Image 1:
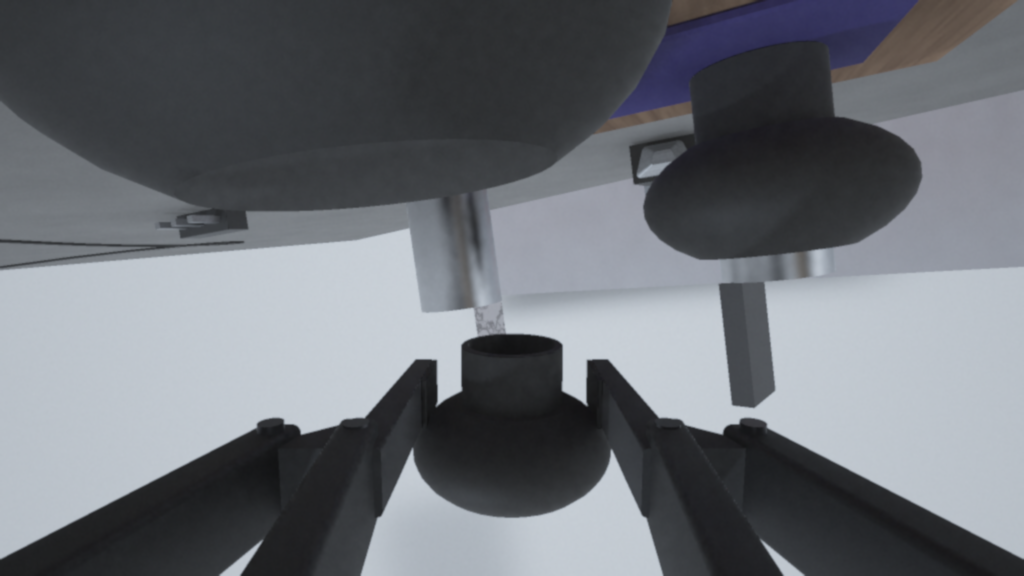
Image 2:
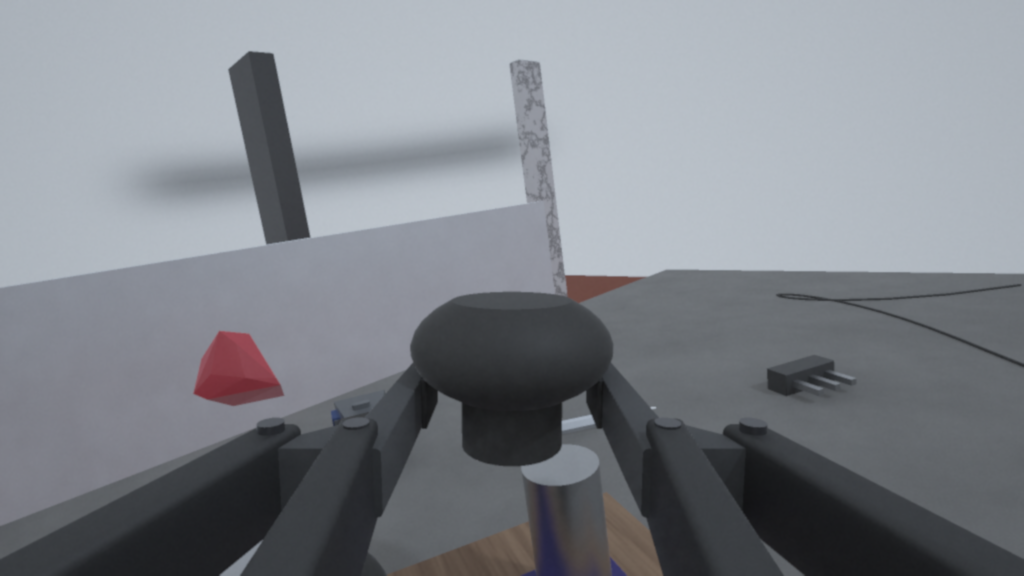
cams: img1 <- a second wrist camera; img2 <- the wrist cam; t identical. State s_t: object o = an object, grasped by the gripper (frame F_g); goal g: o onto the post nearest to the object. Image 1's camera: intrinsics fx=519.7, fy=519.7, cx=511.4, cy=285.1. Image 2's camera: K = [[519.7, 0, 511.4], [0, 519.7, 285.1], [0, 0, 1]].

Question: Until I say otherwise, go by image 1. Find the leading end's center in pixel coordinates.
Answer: (512, 343)

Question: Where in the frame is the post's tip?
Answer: (462, 305)

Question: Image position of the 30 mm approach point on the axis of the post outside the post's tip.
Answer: (477, 413)

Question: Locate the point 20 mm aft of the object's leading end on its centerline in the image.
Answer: (512, 418)

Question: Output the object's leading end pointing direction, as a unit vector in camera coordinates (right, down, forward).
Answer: [0.00, -0.99, -0.12]

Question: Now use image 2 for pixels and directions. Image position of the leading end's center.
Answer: (511, 443)

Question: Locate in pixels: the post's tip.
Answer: (559, 463)

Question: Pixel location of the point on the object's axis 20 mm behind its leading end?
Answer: (511, 370)

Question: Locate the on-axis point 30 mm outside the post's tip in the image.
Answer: (546, 361)

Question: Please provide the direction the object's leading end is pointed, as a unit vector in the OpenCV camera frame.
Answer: [0.00, 0.99, 0.12]

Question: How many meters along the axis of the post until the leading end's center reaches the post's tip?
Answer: 0.0109 m

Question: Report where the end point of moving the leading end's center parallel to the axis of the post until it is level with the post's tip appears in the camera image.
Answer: (517, 481)

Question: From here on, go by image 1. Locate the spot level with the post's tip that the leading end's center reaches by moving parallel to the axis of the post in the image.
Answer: (506, 302)

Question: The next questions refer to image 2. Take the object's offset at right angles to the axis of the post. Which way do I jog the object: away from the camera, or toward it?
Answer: away

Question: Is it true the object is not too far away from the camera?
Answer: Yes

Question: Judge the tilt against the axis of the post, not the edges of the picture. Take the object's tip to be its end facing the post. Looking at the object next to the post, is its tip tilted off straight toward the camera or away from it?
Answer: Its tip is tilted off toward the camera.

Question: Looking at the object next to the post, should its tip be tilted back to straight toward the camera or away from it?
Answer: Its tip should be tilted back away from the camera.

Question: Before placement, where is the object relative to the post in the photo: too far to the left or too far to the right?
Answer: It's too far to the left.

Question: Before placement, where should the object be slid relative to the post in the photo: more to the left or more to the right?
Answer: It should be slid more to the right.
